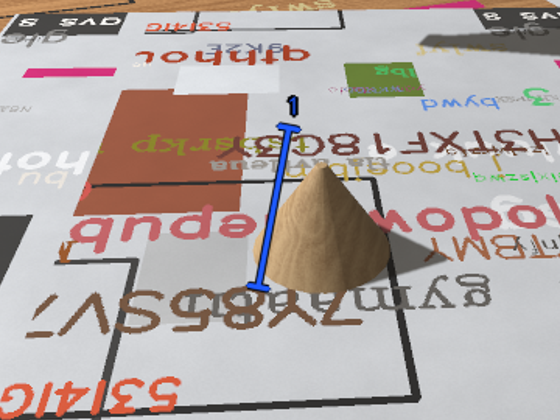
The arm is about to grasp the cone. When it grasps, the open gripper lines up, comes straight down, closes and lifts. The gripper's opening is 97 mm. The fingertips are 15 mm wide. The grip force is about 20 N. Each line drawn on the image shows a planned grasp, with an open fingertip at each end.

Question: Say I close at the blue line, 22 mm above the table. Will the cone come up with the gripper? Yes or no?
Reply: No
